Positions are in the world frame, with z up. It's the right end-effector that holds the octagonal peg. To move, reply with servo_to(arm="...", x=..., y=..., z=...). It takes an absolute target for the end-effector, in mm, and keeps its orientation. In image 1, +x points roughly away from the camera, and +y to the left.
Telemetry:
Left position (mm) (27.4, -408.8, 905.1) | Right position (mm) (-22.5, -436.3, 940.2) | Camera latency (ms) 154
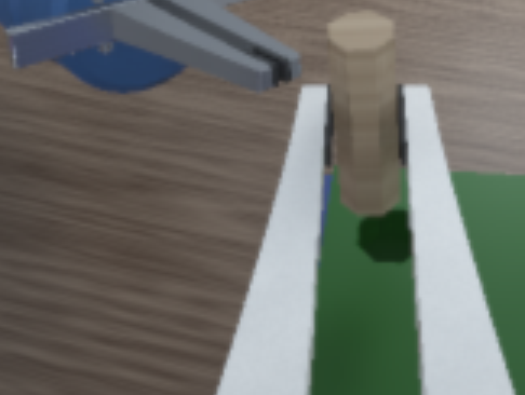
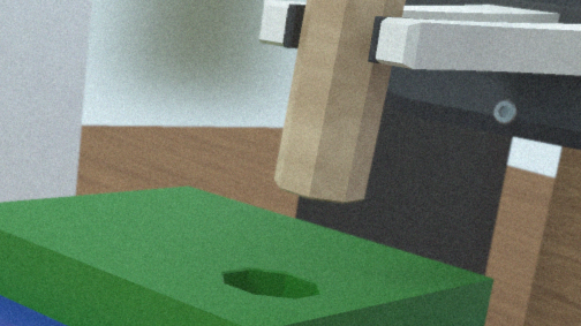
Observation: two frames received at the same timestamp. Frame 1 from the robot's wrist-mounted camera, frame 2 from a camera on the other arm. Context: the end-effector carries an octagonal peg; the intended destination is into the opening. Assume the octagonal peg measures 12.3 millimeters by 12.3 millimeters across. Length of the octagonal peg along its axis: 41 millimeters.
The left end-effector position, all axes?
(27.4, -408.8, 905.1)
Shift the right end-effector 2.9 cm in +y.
servo_to(arm="right", x=-22.5, y=-407.3, z=940.2)
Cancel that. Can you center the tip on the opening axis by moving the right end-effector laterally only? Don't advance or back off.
servo_to(arm="right", x=-20.0, y=-440.4, z=940.2)
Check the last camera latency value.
154 ms
